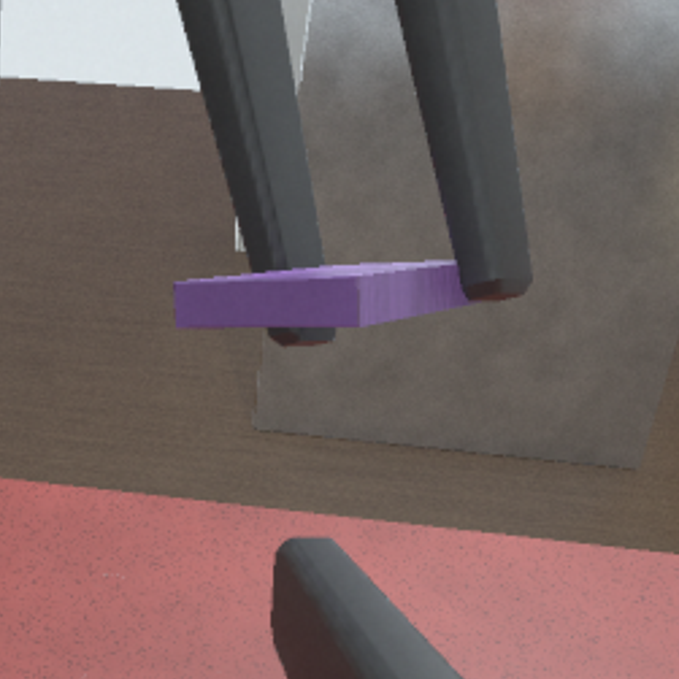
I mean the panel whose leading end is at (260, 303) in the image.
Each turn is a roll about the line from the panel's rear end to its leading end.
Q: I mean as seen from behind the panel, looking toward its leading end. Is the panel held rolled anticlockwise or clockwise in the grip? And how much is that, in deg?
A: 13° anticlockwise
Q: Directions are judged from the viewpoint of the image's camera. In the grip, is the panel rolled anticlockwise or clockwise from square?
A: clockwise
